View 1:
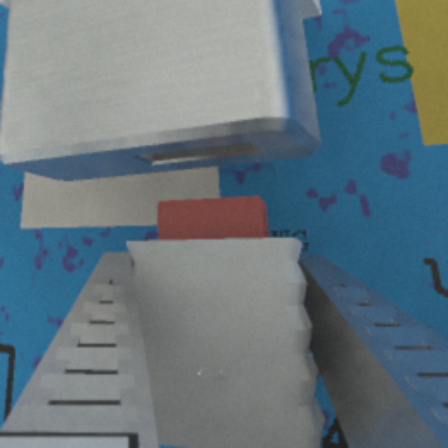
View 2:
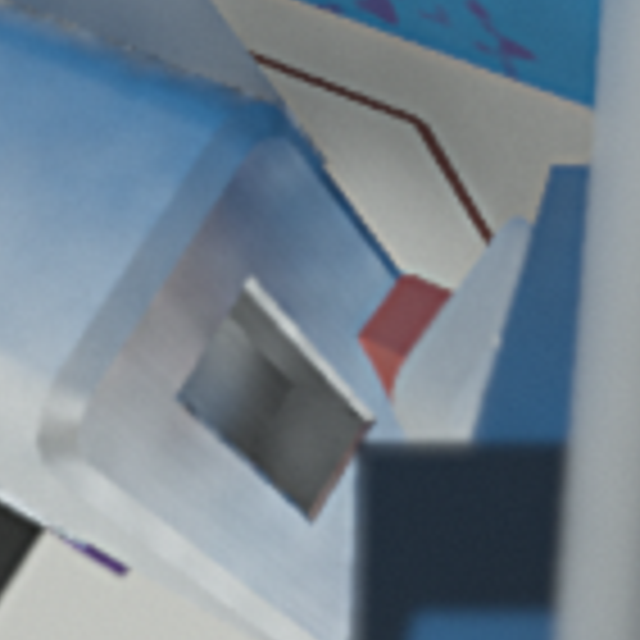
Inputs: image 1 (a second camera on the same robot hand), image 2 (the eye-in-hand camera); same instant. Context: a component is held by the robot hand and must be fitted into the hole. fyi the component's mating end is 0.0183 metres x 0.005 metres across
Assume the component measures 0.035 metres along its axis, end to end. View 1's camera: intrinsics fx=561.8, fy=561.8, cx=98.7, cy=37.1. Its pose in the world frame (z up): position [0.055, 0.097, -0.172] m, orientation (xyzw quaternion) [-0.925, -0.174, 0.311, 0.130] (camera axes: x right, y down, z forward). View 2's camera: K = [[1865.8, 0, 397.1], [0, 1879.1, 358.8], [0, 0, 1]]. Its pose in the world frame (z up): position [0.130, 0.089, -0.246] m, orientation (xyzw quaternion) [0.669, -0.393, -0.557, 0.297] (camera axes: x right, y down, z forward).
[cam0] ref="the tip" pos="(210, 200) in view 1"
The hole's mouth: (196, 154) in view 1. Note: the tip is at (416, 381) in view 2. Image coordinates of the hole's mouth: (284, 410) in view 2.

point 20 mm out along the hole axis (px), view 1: (204, 278)
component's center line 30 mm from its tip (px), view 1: (223, 398)
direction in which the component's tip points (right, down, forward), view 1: [0.01, -0.91, 0.41]
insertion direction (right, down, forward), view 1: [0.01, -0.91, 0.41]
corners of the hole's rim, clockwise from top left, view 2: (249, 288), (371, 422), (313, 516), (182, 395)
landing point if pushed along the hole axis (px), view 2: (328, 340)
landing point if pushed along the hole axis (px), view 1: (207, 160)
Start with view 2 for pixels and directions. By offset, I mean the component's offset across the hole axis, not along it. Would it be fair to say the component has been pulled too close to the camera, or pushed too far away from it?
pushed
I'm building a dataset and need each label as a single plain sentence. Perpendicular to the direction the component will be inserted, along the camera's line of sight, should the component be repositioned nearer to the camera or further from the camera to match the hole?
It should be repositioned nearer to the camera.
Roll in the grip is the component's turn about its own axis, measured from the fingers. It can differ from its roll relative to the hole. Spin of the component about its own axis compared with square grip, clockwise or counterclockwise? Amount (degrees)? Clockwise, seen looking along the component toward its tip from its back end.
counterclockwise, 25 deg
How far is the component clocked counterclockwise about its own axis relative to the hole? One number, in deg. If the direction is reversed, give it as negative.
-8
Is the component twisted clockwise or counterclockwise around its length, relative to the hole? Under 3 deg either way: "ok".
clockwise
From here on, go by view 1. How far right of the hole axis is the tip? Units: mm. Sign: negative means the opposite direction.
+1.9
